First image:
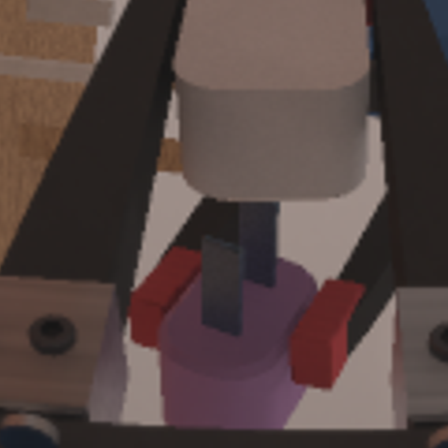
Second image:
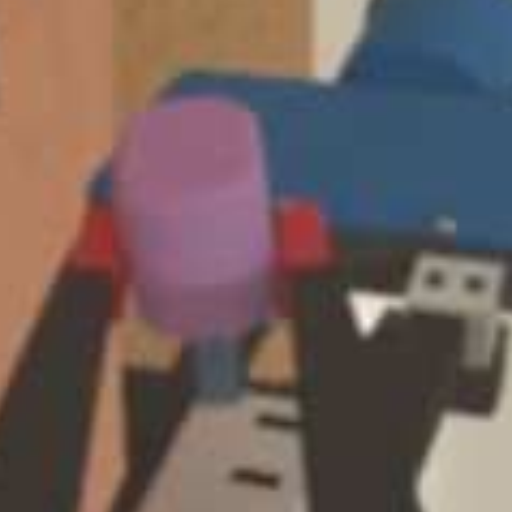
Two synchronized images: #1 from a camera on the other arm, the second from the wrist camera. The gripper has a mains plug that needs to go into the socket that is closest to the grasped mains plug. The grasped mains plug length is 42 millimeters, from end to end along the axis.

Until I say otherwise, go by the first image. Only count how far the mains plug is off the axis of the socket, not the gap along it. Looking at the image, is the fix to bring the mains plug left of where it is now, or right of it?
The fix is to bring it right.

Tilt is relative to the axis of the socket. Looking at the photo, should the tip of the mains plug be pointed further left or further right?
It should be pointed further left.

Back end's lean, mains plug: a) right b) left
b

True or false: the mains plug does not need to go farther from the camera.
False

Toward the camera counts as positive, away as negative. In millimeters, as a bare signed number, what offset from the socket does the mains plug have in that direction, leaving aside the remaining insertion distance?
3.1

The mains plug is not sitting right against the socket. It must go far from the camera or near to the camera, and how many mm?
Far from the camera, by 3.1 mm.
